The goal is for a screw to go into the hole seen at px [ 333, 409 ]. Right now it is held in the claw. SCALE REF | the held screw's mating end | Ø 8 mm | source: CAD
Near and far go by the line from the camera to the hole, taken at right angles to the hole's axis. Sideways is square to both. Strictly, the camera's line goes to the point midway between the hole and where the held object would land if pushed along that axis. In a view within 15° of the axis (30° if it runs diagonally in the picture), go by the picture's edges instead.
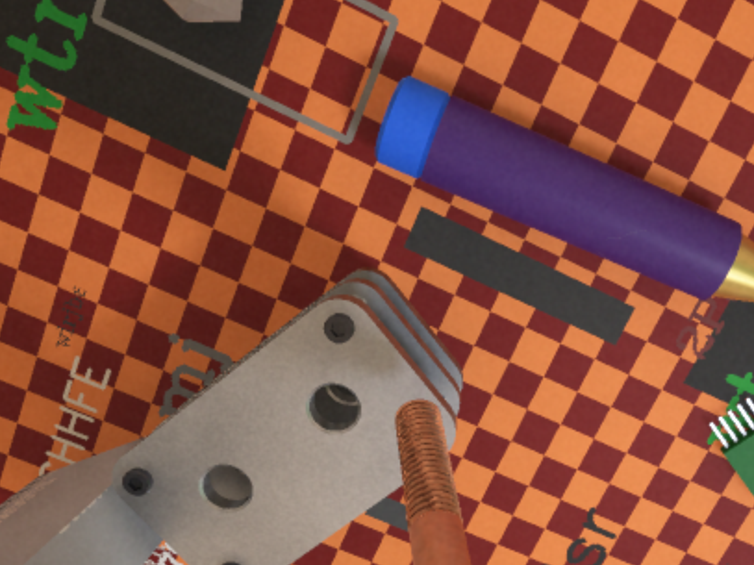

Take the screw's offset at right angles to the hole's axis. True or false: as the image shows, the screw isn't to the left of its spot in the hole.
True
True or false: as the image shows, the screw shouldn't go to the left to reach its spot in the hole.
False
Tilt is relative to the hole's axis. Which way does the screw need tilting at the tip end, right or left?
Right
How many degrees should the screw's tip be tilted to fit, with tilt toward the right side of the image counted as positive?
17.5°
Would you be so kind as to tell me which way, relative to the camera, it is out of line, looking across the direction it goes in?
Toward the camera
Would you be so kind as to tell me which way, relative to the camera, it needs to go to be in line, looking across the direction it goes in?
Away from the camera
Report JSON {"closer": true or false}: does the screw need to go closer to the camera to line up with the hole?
{"closer": false}
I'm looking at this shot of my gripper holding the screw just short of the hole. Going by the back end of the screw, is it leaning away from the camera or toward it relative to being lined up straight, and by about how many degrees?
Away from the camera, 13.4°
